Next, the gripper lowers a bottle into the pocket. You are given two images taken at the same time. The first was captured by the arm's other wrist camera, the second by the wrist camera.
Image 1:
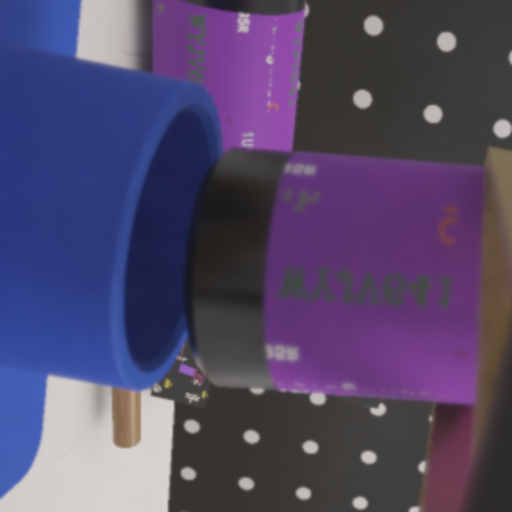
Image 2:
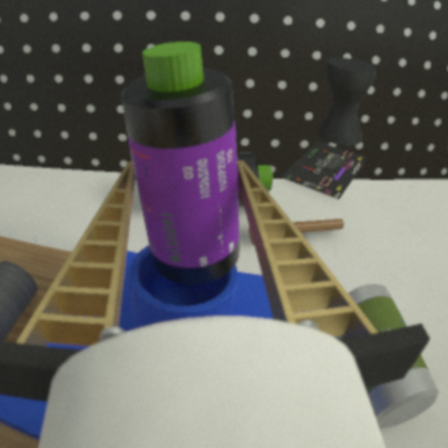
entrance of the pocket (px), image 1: [177, 239]
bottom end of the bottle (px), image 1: [219, 265]
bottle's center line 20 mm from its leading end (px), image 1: [341, 275]
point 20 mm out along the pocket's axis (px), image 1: [303, 263]
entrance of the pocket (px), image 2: [183, 270]
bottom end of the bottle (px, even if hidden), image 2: [196, 255]
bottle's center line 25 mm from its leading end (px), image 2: [190, 211]
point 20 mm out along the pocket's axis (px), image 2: [185, 237]
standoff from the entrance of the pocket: 5.8 mm
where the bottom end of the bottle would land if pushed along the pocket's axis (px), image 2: [195, 264]
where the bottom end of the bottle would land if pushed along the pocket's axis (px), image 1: [184, 259]
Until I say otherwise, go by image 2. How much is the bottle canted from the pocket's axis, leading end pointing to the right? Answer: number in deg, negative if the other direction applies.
7
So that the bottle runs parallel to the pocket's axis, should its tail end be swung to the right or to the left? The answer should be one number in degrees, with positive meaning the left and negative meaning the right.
-7
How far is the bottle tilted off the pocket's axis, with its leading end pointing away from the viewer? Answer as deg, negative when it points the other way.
0
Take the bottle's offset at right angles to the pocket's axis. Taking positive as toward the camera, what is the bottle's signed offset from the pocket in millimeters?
-3.8 mm
